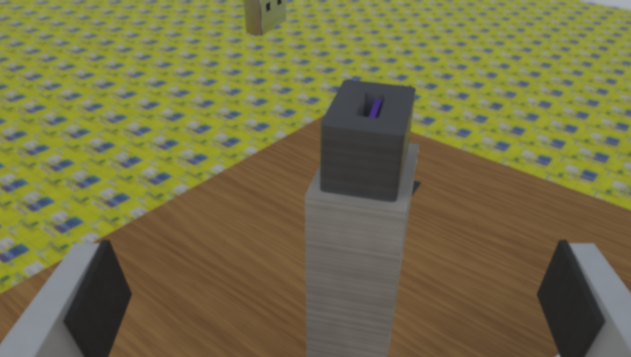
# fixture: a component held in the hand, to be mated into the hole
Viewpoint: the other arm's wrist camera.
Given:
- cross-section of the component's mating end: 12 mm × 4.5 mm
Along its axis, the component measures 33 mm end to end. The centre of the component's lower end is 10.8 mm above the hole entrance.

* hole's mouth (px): (371, 104)

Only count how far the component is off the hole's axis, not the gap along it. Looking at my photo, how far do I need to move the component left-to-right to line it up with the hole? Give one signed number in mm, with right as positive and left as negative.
+24 mm
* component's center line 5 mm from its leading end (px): (265, 5)
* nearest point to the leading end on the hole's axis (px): (375, 57)
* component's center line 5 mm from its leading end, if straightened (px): (265, 5)

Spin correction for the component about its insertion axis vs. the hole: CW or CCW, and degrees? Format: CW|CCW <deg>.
CCW 11.0

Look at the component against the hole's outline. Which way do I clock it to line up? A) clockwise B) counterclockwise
B
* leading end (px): (266, 26)

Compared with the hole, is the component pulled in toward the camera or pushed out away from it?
Pushed out

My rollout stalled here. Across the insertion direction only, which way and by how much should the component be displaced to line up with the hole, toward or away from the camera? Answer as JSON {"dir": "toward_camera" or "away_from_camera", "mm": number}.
{"dir": "toward_camera", "mm": 19}
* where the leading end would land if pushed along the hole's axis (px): (269, 70)

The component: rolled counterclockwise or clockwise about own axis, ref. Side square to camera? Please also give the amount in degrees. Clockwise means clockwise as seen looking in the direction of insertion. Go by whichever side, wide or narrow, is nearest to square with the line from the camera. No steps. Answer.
clockwise, 30.9 degrees
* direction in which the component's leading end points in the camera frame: [-0.02, 0.77, 0.63]

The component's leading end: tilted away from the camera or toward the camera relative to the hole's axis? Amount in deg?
away, 2.2 degrees

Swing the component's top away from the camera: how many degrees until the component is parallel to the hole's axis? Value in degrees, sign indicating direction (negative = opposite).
2.2
